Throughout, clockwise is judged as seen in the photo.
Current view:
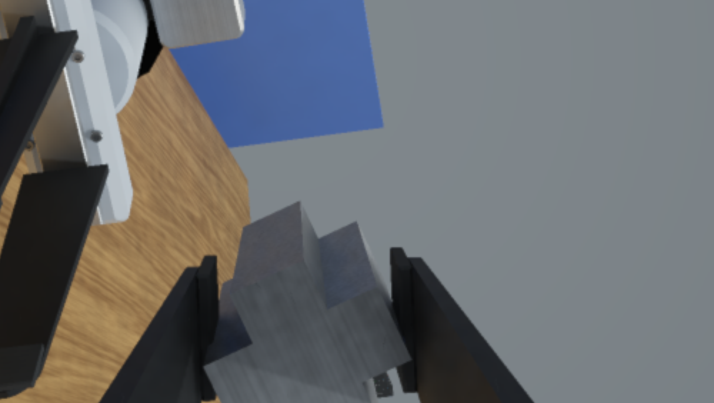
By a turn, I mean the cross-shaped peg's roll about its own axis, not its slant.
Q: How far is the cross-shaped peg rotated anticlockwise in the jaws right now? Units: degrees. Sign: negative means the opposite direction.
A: 23
